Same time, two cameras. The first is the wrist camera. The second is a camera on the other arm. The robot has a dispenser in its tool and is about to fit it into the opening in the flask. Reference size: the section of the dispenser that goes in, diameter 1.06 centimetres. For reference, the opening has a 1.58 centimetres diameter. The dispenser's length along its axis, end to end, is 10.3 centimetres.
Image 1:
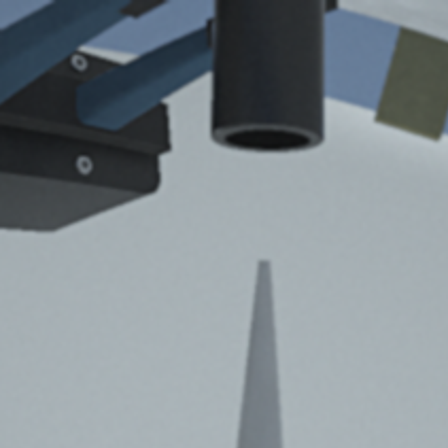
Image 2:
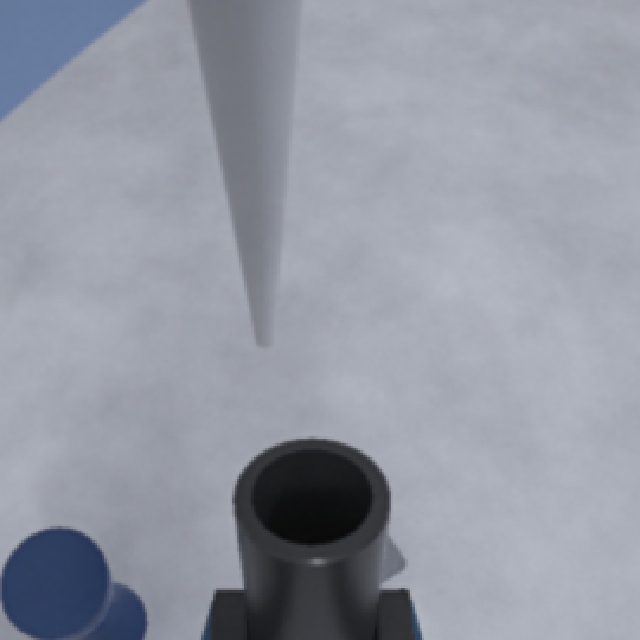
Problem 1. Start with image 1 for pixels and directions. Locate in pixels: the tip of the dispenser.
(264, 260)
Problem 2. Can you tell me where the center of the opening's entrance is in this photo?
(267, 140)
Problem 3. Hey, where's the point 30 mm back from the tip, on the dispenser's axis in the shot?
(260, 433)
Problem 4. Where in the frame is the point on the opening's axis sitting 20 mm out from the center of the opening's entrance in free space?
(265, 246)
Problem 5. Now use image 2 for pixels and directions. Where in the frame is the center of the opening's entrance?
(312, 495)
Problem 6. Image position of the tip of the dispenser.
(265, 341)
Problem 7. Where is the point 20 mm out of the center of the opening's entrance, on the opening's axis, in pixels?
(311, 384)
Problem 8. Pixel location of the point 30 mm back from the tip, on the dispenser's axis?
(250, 92)
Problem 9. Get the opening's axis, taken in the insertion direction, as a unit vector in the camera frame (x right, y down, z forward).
[0.03, 0.61, 0.79]
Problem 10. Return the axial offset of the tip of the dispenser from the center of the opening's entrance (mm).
23.1 mm
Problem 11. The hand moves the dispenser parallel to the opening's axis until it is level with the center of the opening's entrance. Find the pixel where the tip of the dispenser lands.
(273, 473)
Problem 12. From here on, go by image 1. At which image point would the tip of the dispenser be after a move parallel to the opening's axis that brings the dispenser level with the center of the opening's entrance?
(266, 131)
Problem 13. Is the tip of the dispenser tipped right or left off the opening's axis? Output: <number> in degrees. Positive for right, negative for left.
0
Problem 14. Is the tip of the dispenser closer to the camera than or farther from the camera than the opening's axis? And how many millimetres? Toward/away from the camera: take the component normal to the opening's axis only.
Closer, 6.3 mm
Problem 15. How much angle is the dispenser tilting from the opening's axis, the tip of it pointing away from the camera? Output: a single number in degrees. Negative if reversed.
0
